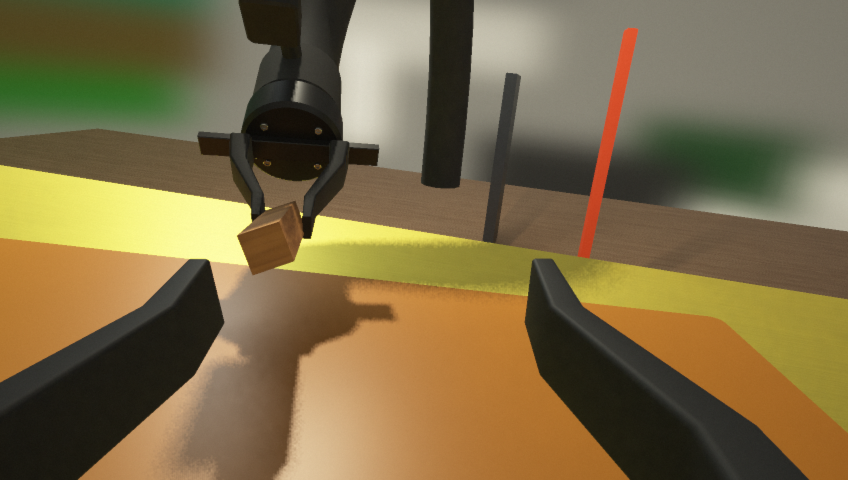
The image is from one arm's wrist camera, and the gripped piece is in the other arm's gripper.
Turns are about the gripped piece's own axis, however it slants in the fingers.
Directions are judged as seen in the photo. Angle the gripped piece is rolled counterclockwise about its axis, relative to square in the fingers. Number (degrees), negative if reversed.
21
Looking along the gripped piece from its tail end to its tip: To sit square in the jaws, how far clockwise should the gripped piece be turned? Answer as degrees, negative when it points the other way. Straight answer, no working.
-21
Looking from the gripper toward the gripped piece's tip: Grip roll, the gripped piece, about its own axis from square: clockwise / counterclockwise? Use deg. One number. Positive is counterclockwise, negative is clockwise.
-21
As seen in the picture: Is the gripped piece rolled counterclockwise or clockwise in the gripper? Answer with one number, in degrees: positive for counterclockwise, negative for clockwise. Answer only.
21
